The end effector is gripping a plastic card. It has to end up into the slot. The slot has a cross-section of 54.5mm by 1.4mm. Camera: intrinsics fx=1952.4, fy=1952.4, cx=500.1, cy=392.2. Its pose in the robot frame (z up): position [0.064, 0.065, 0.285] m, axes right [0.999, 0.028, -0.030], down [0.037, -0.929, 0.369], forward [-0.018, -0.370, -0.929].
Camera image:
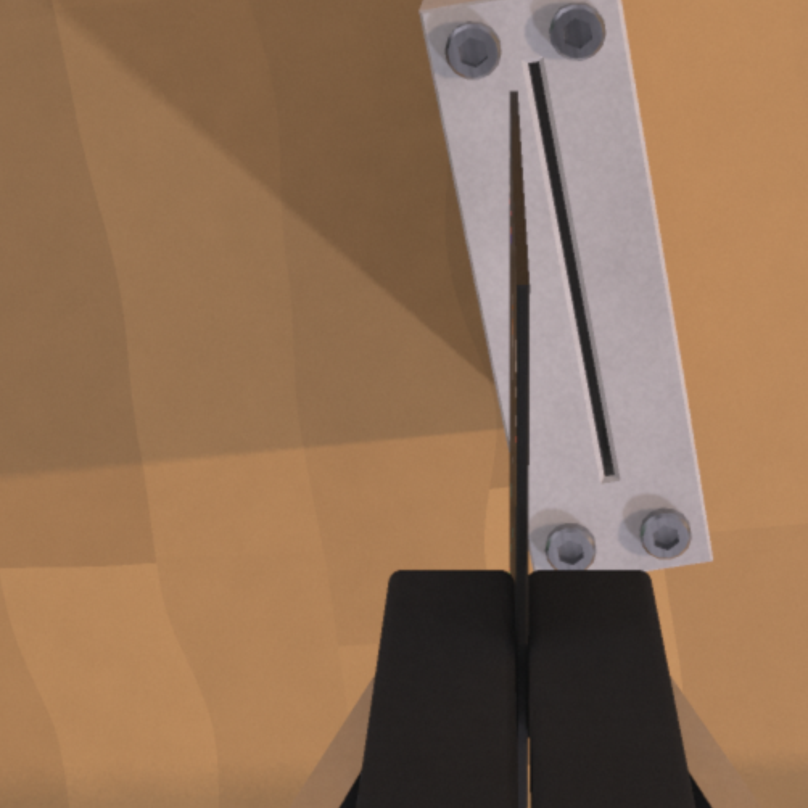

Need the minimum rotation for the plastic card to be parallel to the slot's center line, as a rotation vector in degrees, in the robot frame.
[4, -2, 0]
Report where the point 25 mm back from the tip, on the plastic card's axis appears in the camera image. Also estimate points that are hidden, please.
(515, 392)
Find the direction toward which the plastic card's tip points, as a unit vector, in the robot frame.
[-0.03, -0.07, -1.00]
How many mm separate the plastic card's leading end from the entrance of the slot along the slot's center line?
18 mm
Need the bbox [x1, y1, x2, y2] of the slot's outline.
[529, 70, 613, 472]
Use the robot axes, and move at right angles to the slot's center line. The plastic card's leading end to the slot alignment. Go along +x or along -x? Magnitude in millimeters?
7 mm +x
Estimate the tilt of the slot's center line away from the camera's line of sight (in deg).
18
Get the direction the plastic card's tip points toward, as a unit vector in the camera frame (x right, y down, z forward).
[0.00, -0.30, 0.95]
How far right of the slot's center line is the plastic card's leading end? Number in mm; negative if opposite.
-7
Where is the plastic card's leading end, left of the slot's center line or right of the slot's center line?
left
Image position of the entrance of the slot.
(573, 278)
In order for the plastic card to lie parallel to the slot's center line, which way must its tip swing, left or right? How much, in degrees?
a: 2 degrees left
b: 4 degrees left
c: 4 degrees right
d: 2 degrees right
d
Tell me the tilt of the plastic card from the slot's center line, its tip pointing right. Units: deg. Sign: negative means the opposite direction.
-2
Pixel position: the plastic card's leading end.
(513, 326)
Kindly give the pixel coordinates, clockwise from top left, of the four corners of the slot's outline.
(529, 72), (540, 70), (613, 470), (603, 472)
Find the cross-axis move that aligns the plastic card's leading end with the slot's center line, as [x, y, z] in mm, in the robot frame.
[6.9, 0.0, 0.0]
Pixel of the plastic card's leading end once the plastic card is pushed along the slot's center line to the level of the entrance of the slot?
(516, 276)
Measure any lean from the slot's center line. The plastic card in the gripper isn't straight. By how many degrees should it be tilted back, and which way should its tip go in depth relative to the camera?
4°, tip toward the camera
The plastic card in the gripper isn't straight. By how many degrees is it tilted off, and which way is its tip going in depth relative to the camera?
4°, tip away from the camera
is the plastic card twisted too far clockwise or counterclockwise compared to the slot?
clockwise
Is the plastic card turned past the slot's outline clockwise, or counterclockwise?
clockwise
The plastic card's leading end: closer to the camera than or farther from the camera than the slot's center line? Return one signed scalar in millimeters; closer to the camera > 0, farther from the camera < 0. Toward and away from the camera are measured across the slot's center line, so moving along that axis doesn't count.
0
